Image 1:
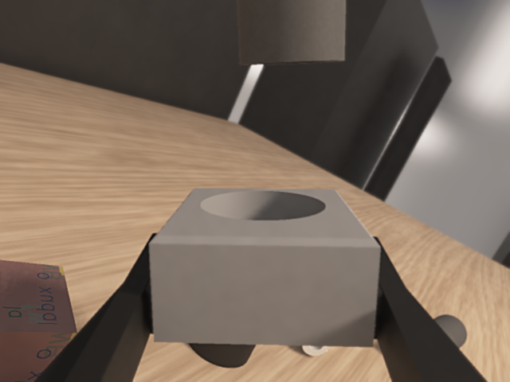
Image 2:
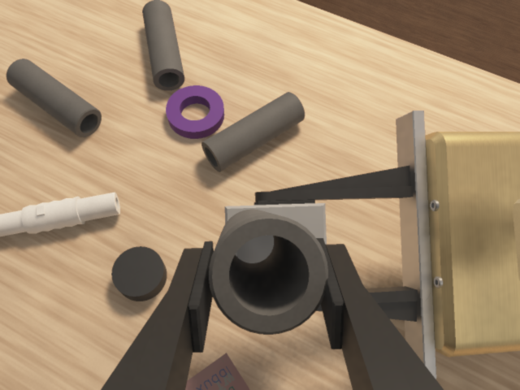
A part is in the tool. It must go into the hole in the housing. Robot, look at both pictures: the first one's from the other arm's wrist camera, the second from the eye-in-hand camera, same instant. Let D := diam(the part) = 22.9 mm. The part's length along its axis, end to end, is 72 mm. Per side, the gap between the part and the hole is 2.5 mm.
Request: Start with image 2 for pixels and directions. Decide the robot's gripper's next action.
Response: Swing the part's back end 3° left, pivoting on its tip. Move the part 6.0 mm right and 5.7 mm down in the image. Then guide it straight in.
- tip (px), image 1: (291, 62)
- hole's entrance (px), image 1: (262, 203)
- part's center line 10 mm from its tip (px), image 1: (290, 14)
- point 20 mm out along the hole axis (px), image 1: (263, 112)
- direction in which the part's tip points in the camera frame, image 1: [0.03, 0.96, 0.27]
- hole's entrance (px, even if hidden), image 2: (267, 251)
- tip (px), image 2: (252, 241)
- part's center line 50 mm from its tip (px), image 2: (261, 260)
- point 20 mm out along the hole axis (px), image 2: (268, 255)
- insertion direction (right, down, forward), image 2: [0.01, 0.04, 1.00]
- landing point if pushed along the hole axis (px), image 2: (253, 237)
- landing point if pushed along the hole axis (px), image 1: (287, 198)
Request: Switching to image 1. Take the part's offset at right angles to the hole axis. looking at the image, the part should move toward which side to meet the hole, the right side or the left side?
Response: the left side
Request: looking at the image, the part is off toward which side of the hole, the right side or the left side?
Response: the right side
